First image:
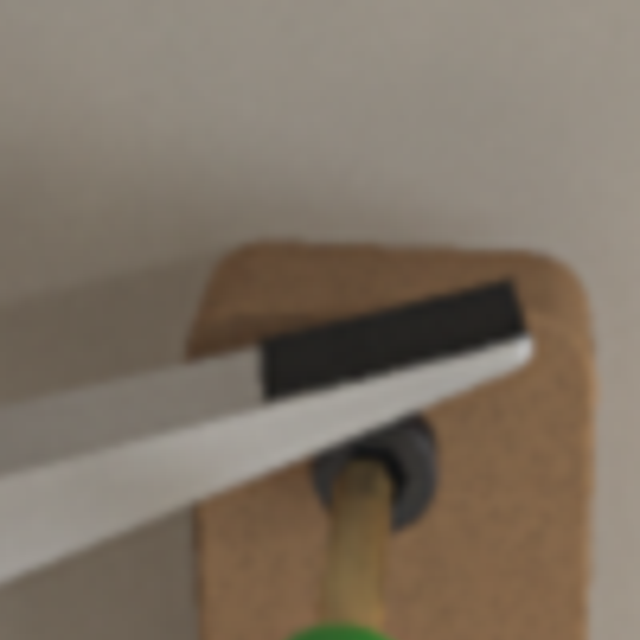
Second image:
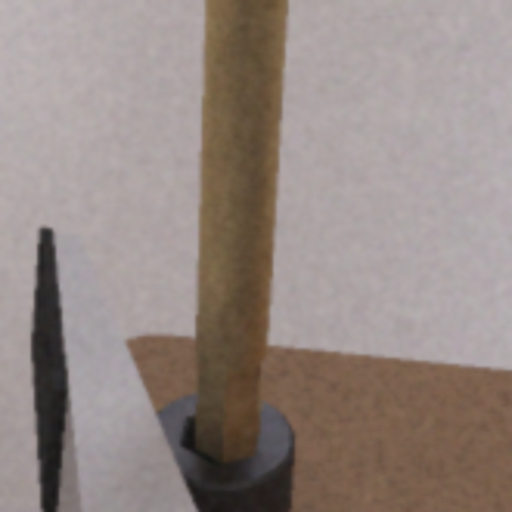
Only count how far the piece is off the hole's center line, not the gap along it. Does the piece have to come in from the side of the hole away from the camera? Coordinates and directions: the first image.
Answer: Yes

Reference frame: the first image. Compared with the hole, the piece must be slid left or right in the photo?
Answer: Right

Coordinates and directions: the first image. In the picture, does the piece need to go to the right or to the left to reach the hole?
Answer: It needs to go to the right.

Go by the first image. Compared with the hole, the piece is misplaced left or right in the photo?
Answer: Left
